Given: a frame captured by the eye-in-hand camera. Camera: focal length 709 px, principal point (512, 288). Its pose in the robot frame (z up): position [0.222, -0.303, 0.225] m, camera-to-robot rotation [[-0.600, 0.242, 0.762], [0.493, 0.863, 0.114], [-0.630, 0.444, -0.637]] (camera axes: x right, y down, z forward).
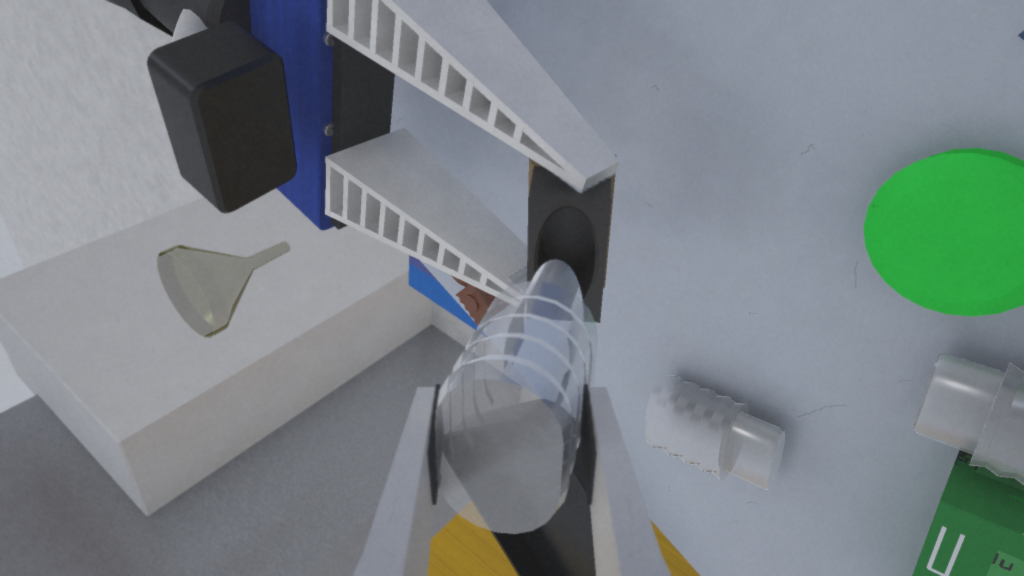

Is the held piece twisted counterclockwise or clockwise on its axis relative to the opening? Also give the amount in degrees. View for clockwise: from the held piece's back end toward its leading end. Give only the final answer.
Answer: 0°
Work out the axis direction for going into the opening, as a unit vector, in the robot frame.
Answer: [0.42, -0.35, -0.84]
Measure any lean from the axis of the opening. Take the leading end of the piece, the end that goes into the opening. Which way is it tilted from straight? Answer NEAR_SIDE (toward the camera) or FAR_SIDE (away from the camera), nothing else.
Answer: FAR_SIDE
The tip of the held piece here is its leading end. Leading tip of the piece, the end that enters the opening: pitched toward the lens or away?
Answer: Away
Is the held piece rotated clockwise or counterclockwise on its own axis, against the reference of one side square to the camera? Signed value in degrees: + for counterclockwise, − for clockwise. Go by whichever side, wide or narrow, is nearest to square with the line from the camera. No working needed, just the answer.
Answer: 16
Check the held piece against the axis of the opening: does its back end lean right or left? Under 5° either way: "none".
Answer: left
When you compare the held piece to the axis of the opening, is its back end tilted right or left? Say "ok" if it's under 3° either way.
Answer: left
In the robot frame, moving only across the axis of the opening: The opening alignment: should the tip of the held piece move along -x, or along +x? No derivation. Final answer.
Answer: +x
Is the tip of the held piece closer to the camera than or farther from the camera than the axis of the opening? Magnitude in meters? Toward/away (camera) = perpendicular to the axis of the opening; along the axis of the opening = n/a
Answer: 0.0032 m closer
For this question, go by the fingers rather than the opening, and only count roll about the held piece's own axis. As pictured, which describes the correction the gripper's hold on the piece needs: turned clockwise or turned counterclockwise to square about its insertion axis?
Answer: It needs to be turned counterclockwise.
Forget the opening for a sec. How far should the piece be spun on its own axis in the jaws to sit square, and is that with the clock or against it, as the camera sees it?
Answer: 2 degrees against the clock
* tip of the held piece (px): (554, 318)
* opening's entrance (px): (566, 263)
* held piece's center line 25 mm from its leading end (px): (531, 375)
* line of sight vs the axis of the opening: 33°
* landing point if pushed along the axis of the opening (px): (560, 252)
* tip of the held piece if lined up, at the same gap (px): (561, 330)
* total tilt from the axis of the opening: 12°
